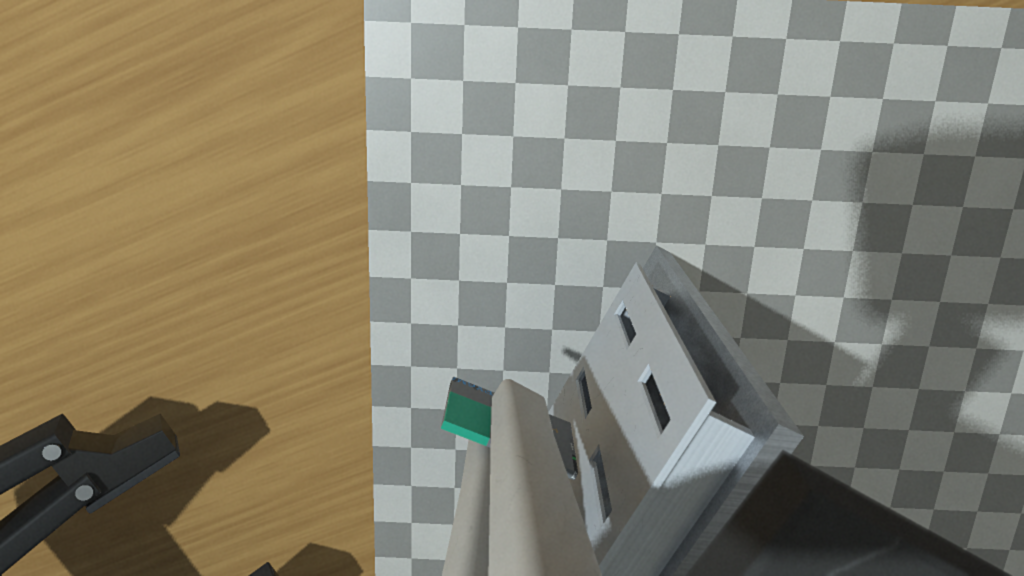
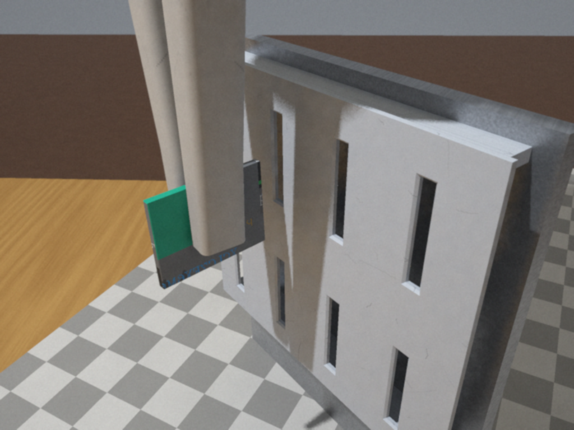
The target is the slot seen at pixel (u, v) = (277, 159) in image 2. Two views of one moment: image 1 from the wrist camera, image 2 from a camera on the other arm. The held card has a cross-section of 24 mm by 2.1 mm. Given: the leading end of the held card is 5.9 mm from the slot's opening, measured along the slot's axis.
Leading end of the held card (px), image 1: (572, 449)
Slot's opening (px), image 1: (599, 483)
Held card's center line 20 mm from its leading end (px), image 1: (494, 419)
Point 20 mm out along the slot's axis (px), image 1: (520, 447)
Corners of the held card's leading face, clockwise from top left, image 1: (571, 422), (578, 472), (574, 480), (567, 429)
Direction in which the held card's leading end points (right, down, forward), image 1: [0.92, 0.38, 0.11]
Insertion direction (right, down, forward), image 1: [0.89, 0.43, 0.13]
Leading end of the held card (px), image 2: (260, 200)
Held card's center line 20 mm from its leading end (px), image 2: (197, 228)
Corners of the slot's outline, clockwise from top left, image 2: (271, 111), (280, 115), (282, 205), (273, 199)
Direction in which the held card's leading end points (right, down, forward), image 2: [0.75, -0.35, 0.56]
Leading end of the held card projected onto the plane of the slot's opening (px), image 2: (278, 194)
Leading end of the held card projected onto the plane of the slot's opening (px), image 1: (594, 459)
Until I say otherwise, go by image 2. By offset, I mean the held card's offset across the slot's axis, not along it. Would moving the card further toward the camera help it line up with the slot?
Yes
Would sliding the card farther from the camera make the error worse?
Yes
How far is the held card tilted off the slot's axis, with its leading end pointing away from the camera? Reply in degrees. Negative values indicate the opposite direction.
+3
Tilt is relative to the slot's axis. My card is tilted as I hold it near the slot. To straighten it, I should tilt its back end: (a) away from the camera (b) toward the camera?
a
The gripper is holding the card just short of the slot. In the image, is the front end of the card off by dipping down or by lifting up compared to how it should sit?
up
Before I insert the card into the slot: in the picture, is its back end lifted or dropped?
Dropped
